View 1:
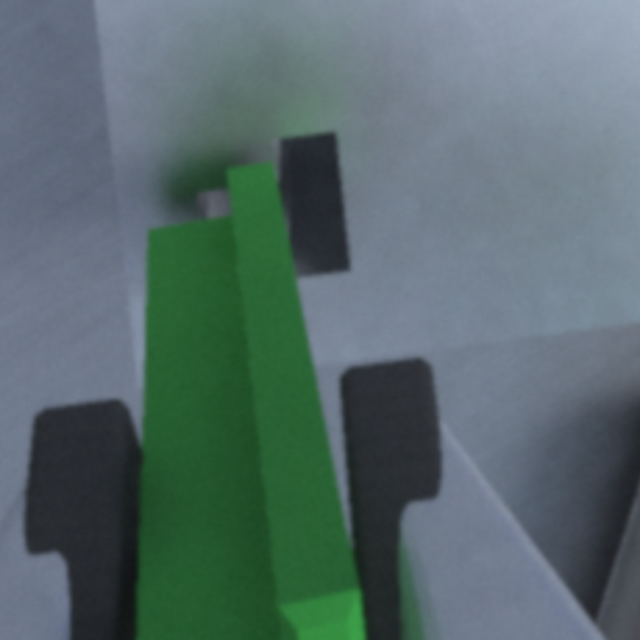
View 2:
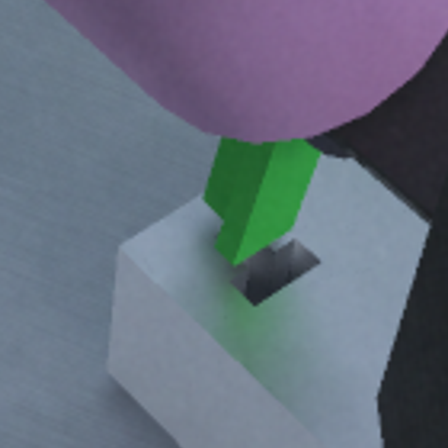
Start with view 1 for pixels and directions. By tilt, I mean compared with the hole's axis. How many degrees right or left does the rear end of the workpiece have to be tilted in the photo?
5° left.
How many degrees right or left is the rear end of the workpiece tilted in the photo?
5° right.
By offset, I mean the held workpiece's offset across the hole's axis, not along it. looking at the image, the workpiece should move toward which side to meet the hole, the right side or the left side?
the right side
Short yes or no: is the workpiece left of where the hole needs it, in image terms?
Yes
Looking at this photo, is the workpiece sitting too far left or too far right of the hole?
It's sitting too far left.
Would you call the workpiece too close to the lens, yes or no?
No
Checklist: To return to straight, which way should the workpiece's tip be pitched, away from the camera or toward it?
The tip should be pitched 3° toward the camera.
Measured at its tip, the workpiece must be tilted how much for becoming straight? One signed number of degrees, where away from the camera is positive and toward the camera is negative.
-3°
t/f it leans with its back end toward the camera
true
